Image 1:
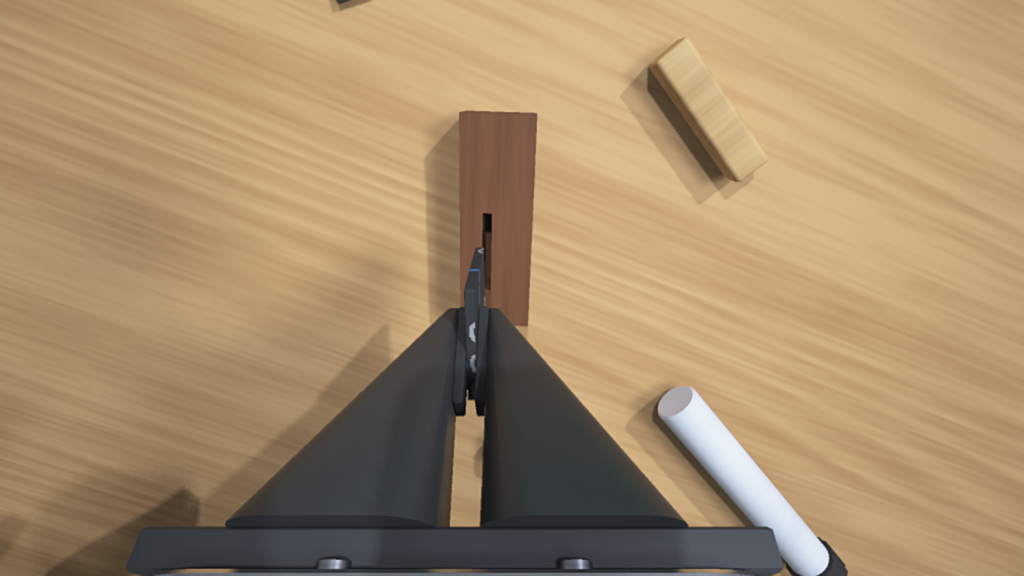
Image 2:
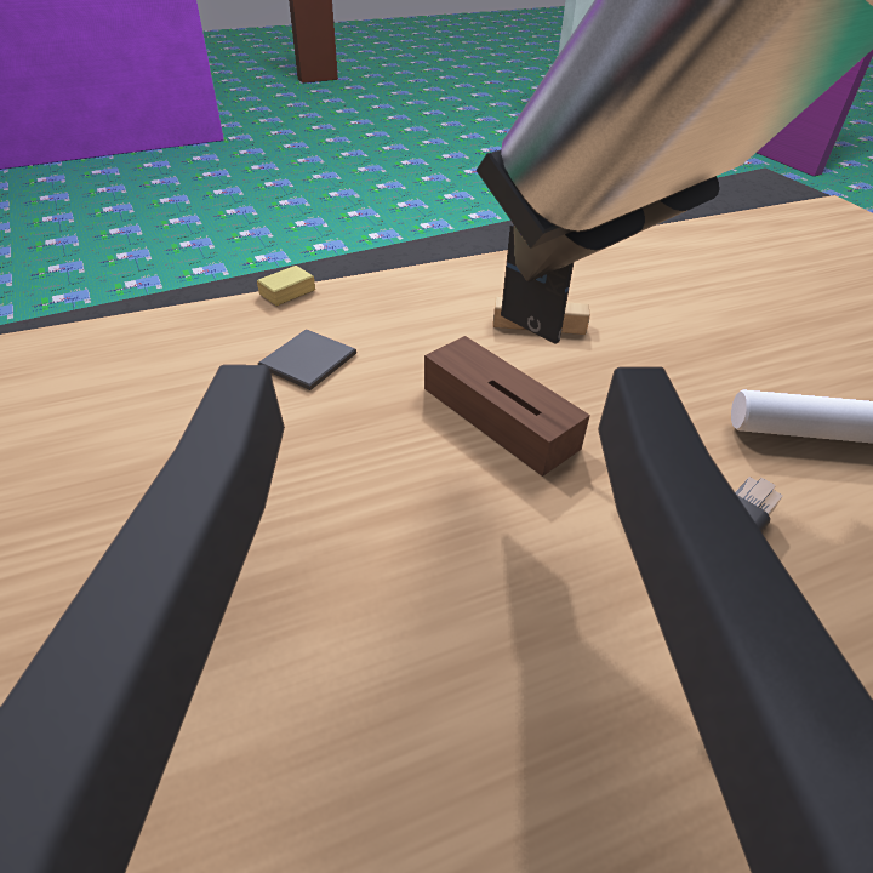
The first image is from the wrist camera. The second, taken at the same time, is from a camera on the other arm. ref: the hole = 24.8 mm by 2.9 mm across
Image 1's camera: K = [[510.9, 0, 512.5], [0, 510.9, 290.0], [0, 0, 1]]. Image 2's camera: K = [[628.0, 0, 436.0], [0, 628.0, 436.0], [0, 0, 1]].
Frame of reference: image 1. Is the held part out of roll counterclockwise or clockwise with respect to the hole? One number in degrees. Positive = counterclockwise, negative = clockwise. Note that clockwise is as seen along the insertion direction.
2

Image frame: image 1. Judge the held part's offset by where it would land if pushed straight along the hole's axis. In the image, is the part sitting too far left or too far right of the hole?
Right

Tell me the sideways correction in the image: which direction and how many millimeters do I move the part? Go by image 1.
Left, 1 mm

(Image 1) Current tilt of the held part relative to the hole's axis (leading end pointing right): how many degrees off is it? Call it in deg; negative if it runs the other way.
-1

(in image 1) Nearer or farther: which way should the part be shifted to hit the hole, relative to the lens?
Nearer

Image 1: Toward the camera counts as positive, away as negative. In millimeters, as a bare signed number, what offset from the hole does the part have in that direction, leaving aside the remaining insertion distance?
-1

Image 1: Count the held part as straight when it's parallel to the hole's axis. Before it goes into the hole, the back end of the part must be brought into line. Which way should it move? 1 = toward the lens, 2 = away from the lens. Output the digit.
2
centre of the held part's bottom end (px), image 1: (480, 293)
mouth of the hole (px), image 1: (486, 252)
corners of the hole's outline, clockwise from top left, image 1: (482, 213), (492, 213), (490, 290), (481, 290)
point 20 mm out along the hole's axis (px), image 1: (481, 273)
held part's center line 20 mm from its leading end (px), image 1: (475, 323)
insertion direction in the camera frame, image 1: [0.03, -0.35, 0.93]
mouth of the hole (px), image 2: (514, 397)
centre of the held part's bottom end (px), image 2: (529, 329)
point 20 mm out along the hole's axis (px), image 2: (520, 352)
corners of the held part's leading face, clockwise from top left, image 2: (500, 316), (504, 314), (559, 342), (555, 344)
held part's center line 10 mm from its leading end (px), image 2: (533, 302)
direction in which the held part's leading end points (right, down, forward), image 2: [-0.03, 0.76, 0.65]
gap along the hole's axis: 30 mm
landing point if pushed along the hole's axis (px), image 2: (519, 398)
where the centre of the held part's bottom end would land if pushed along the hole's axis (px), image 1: (489, 258)

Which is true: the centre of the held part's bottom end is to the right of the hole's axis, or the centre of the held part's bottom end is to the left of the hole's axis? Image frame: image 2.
right
